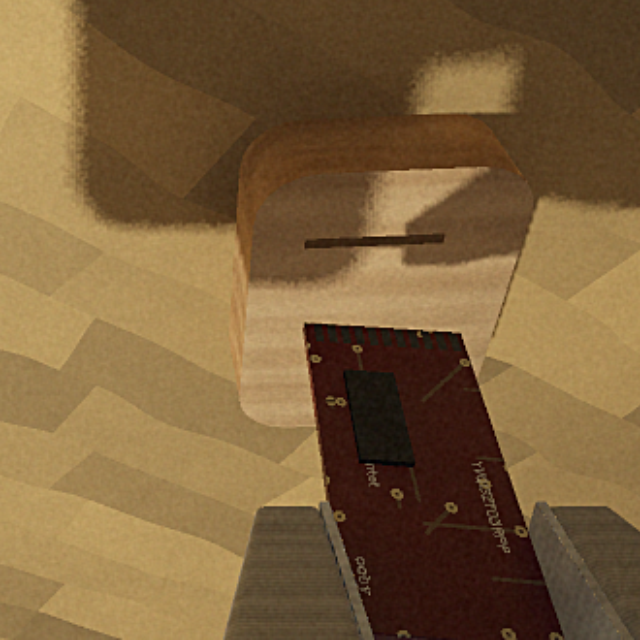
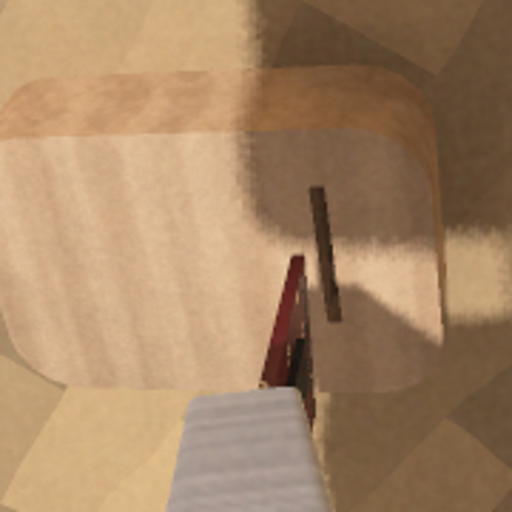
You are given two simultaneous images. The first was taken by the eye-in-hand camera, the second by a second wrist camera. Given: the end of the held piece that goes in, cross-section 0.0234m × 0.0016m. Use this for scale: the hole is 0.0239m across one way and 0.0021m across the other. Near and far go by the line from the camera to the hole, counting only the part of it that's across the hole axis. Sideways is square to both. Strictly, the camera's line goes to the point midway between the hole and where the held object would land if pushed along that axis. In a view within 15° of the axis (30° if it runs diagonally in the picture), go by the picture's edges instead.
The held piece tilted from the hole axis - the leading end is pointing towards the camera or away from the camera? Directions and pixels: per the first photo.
Away

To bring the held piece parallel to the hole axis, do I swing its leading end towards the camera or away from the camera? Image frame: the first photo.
Towards

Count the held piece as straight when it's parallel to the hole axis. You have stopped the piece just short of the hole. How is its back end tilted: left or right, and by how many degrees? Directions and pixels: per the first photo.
Left, 5°

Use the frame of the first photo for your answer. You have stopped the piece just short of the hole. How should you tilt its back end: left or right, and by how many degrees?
Right, 5°

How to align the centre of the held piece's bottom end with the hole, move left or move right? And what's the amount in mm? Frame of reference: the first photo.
4.2 mm right
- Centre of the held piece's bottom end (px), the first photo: (380, 330)
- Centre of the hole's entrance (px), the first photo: (374, 241)
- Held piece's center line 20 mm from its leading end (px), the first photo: (406, 439)
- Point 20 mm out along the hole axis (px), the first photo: (409, 326)
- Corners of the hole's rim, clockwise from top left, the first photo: (305, 239), (445, 233), (443, 243), (304, 248)
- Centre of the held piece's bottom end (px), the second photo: (304, 335)
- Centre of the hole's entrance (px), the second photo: (326, 257)
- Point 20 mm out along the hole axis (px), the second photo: (308, 359)
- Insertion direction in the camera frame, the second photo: [0.16, -0.54, 0.83]
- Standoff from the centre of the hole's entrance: 20.6 mm
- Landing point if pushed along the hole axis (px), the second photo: (323, 230)
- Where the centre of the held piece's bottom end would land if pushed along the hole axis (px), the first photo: (347, 241)

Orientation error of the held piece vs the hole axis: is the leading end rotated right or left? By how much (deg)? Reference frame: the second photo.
1° right
